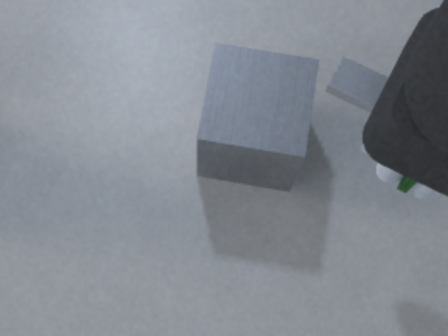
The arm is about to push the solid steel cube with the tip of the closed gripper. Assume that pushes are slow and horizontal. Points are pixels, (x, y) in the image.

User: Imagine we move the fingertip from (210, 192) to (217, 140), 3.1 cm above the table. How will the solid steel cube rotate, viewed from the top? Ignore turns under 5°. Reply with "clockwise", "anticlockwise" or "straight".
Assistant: clockwise
